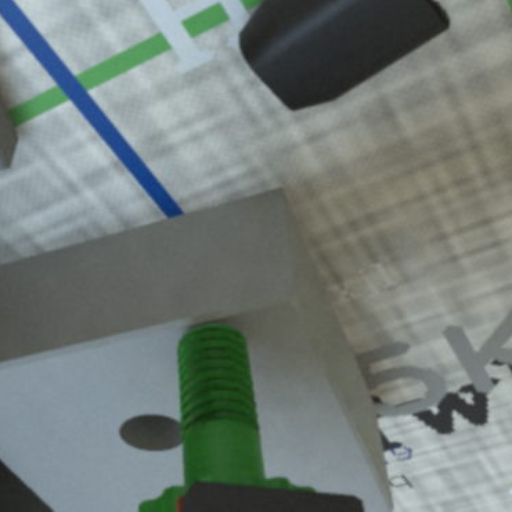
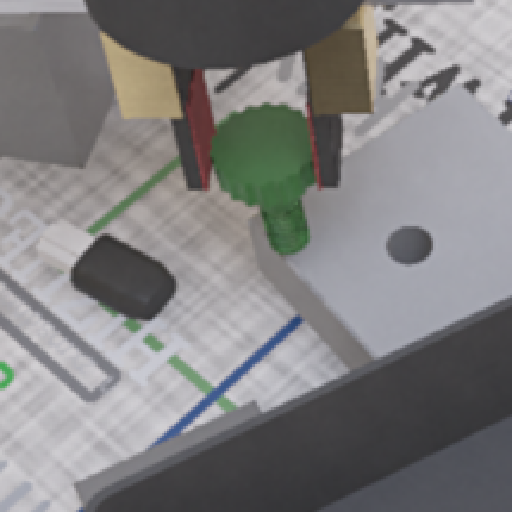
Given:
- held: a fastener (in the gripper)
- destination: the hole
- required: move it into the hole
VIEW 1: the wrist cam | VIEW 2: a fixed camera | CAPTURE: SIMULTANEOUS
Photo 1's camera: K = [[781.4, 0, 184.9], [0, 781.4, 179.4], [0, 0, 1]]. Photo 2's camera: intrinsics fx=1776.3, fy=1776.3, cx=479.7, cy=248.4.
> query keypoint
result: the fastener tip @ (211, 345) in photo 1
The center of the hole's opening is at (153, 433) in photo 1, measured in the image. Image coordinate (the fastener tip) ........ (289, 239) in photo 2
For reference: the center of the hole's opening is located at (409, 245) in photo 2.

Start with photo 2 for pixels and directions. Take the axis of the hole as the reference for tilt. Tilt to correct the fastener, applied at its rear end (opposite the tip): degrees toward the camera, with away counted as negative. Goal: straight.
3.9°
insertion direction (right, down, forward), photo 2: [0.03, 0.57, 0.82]

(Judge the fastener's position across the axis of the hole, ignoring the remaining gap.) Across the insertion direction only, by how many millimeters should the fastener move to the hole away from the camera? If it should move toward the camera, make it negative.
-6.6 mm

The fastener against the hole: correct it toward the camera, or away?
toward the camera
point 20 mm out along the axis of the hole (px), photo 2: (404, 202)
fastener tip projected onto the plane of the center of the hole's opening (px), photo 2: (290, 244)

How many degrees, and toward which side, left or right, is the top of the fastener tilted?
2.2 degrees, left
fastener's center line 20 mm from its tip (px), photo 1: (222, 454)
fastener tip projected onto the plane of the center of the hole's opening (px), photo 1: (211, 333)
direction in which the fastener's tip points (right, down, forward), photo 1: [-0.05, -0.63, 0.77]

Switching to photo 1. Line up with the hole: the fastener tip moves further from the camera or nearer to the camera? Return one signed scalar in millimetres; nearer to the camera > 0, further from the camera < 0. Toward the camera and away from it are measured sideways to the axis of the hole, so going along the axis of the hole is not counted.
-31.6

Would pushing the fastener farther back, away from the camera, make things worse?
No
